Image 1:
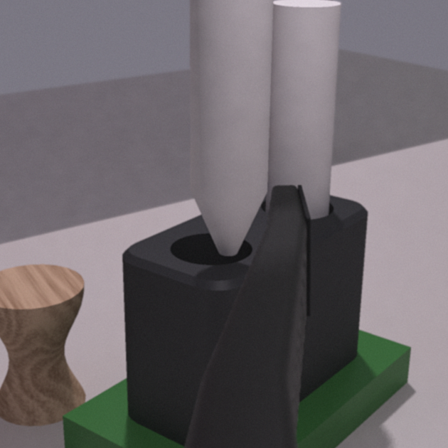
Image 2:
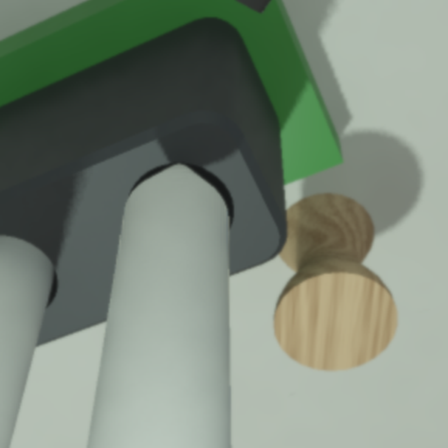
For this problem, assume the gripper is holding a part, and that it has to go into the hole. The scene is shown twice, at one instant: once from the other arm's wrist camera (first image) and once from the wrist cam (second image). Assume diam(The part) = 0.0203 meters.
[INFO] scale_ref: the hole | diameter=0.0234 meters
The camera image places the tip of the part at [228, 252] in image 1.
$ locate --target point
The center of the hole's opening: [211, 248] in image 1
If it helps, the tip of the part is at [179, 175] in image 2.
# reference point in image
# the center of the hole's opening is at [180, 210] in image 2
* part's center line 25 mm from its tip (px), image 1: [229, 165]
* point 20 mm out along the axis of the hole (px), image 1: [211, 181]
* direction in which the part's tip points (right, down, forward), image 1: [0.00, 0.92, 0.40]
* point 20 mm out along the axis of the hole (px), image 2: [176, 263]
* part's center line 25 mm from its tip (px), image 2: [174, 238]
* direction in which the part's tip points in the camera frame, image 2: [-0.02, -0.62, 0.79]
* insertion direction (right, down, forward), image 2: [-0.01, -0.64, 0.77]
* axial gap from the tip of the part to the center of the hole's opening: 2.8 mm
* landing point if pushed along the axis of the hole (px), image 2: [180, 168]
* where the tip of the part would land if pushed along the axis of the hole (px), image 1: [227, 261]
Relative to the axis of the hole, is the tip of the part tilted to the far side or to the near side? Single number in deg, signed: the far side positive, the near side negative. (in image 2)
1.6
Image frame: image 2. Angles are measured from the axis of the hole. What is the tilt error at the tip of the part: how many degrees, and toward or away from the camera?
1.6° away from the camera
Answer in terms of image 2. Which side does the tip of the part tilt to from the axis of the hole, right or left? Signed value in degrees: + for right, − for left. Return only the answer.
-0.7
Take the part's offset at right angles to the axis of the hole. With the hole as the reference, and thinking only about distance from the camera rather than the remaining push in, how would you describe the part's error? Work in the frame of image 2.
Closer to the camera than the target
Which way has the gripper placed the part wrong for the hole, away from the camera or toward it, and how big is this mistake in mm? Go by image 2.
Toward the camera, 10.3 mm.
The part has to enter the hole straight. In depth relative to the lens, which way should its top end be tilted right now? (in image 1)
Away from the lens
